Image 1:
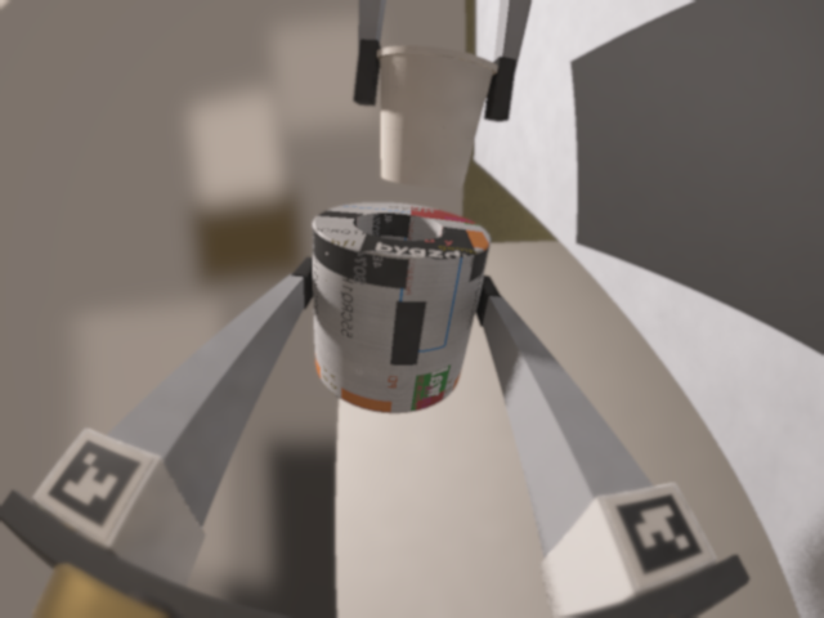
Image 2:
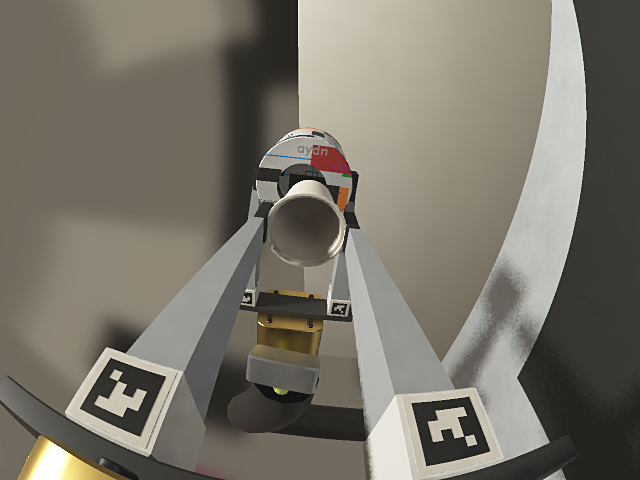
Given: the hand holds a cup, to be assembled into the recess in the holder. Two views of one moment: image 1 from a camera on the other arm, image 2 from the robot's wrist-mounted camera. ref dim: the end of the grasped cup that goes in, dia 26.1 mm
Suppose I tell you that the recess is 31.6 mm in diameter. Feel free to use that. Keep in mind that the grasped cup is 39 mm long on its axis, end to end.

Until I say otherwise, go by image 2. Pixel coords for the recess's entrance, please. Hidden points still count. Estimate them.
[301, 187]
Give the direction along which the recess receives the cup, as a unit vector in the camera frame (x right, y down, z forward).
[0.01, -0.46, 0.89]
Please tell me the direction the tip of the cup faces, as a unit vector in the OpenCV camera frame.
[0.01, -0.46, 0.89]
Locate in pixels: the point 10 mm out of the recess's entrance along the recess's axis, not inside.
[300, 192]
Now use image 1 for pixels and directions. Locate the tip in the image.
[422, 179]
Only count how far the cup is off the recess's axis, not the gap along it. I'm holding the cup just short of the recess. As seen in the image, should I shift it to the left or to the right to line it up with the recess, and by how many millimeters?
To the left, 5.9 mm
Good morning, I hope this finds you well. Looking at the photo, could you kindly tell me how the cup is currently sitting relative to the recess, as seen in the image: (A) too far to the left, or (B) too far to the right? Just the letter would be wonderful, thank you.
B
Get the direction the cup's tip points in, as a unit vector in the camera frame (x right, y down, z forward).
[-0.11, 0.87, 0.48]
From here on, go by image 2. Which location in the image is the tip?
[309, 201]
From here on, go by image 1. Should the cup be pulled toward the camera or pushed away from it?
pushed
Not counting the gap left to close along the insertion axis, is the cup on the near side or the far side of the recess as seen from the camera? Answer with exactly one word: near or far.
near
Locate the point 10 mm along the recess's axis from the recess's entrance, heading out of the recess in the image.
[402, 196]
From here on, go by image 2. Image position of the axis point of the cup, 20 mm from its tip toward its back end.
[307, 215]
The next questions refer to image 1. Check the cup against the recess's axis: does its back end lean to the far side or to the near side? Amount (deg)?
0.0°
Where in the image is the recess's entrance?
[399, 224]
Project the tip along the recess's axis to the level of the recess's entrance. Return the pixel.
[416, 228]
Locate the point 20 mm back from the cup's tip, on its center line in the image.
[429, 118]
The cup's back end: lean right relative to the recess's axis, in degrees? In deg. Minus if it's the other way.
0.0
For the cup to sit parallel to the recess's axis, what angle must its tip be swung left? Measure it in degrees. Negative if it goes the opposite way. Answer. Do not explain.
0.0
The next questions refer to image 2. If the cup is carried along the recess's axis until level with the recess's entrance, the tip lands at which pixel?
[310, 192]
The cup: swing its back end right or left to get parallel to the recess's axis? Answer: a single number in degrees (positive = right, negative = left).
0.0
